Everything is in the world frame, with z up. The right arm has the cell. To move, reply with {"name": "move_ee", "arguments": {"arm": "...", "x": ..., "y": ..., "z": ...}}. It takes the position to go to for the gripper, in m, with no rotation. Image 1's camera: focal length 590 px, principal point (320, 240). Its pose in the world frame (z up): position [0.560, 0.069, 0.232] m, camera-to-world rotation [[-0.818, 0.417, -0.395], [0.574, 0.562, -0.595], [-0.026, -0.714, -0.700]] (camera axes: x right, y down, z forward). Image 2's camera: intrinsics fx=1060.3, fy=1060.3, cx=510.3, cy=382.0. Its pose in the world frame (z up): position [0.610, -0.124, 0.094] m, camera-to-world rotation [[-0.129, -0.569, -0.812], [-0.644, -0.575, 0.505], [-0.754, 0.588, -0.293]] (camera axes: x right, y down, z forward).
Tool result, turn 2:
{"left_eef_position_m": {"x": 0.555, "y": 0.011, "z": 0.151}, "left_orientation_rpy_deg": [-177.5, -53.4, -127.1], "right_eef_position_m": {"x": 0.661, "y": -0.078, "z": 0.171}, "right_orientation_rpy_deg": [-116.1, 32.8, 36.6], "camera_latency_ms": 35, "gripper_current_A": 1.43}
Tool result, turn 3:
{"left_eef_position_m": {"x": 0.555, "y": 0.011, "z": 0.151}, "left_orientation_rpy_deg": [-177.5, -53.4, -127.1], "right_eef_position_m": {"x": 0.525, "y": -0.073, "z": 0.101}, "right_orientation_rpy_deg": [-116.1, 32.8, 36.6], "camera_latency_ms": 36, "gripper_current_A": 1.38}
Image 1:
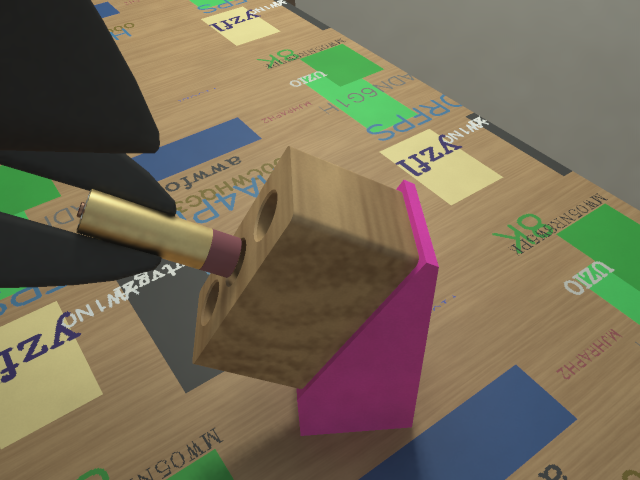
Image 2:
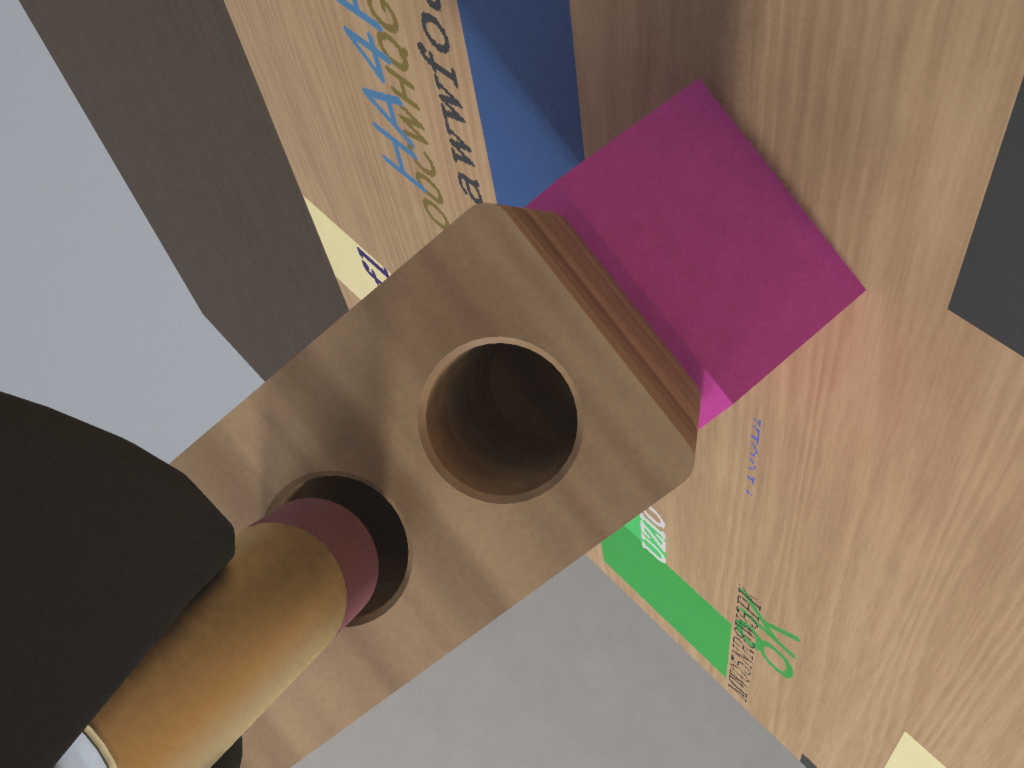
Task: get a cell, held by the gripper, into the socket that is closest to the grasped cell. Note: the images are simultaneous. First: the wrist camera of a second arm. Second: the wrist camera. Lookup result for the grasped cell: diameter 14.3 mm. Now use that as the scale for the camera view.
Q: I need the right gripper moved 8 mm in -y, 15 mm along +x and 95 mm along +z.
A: {"name": "move_ee", "arguments": {"arm": "right", "x": 0.540, "y": -0.081, "z": 0.196}}
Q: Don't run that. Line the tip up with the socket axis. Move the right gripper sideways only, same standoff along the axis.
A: {"name": "move_ee", "arguments": {"arm": "right", "x": 0.526, "y": -0.074, "z": 0.099}}
